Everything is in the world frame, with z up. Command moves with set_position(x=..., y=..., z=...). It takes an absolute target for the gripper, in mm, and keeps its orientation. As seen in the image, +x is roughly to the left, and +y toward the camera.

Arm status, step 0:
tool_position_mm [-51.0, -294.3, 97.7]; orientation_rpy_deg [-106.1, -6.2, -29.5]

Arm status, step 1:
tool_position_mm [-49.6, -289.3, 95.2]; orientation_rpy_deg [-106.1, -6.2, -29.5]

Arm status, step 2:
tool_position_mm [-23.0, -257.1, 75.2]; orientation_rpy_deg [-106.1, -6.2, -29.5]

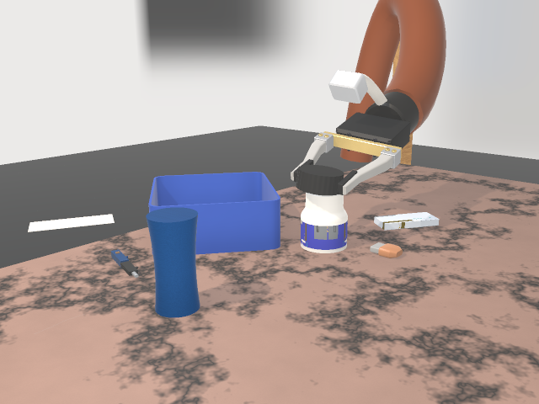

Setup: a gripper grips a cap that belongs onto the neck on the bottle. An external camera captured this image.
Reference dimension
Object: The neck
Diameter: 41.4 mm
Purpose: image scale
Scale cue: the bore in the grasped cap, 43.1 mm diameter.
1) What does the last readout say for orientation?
[-106.1, -6.2, -29.5]
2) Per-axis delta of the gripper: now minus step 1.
[26.6, 32.2, -20.0]
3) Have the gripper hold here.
set_position(x=-23.0, y=-257.1, z=75.2)
